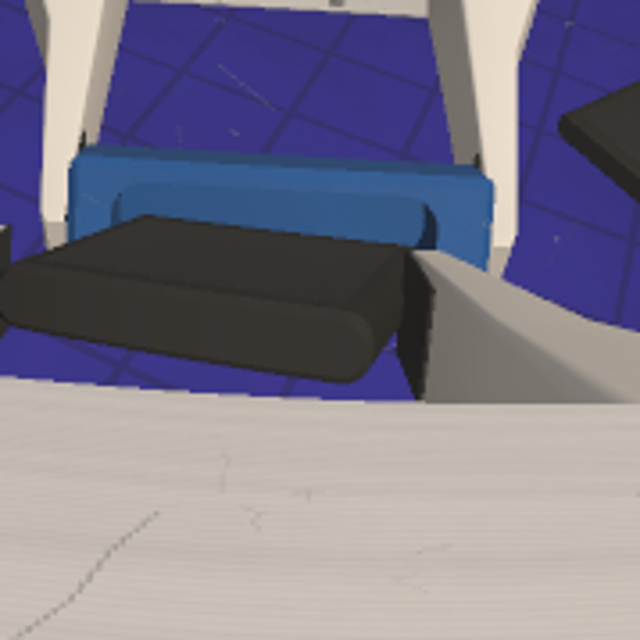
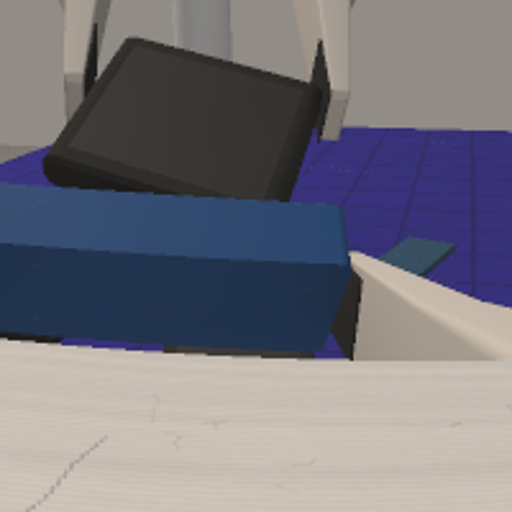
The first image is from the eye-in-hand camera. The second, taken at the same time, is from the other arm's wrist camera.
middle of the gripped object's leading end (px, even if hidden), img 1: [273, 256]
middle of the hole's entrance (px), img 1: [274, 230]
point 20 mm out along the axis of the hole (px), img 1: [277, 255]
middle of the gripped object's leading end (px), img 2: [153, 205]
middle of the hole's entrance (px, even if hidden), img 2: [150, 225]
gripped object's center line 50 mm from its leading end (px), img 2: [219, 75]
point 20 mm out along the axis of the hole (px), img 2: [155, 161]
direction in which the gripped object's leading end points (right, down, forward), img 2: [-0.36, 0.64, -0.68]
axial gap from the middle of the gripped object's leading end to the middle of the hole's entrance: 8.6 mm
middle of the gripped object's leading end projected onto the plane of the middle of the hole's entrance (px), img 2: [150, 234]
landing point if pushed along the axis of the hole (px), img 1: [272, 246]
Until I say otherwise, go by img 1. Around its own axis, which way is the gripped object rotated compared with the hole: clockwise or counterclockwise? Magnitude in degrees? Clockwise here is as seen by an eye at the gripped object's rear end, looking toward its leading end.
0 degrees
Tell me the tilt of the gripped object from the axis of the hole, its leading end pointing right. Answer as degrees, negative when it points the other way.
18
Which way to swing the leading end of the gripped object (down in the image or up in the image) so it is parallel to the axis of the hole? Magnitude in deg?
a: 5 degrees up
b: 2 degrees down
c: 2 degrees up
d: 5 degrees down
c
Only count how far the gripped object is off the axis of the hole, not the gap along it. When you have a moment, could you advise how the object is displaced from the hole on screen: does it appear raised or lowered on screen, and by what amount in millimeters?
Lowered, 3.0 mm
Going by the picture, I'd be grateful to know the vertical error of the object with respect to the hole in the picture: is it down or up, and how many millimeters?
Down, 3.0 mm
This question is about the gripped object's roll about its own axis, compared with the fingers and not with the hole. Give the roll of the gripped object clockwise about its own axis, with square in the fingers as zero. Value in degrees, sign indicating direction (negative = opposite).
0
